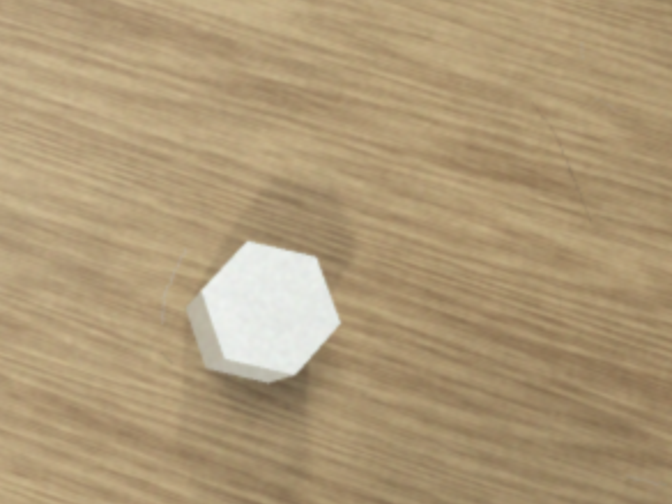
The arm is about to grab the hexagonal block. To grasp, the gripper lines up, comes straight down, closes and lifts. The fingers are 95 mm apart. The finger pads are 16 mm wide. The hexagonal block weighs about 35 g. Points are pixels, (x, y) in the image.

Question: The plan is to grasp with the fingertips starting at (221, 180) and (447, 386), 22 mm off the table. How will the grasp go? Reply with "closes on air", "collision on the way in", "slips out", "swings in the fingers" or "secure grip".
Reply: slips out
